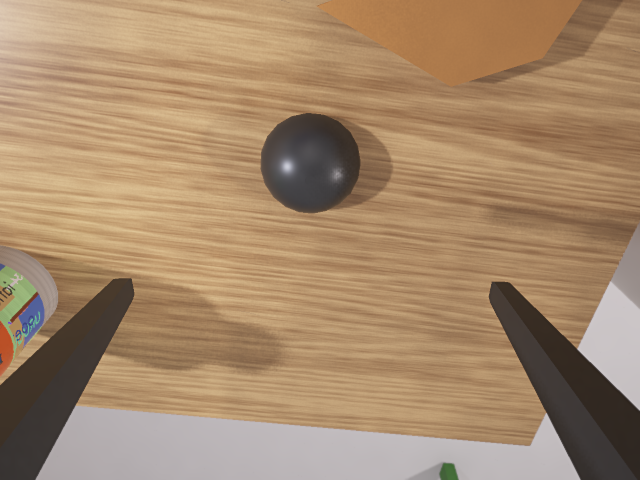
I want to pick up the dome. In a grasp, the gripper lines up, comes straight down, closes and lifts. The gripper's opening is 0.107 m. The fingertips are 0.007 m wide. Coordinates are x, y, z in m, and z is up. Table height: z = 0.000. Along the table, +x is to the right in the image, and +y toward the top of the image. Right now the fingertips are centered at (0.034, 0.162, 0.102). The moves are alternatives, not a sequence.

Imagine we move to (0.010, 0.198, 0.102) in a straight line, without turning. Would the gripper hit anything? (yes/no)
no

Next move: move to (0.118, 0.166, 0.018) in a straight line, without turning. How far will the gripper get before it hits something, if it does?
All the way

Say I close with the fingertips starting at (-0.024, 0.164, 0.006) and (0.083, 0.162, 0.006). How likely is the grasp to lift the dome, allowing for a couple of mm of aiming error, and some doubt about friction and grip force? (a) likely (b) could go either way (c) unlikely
a
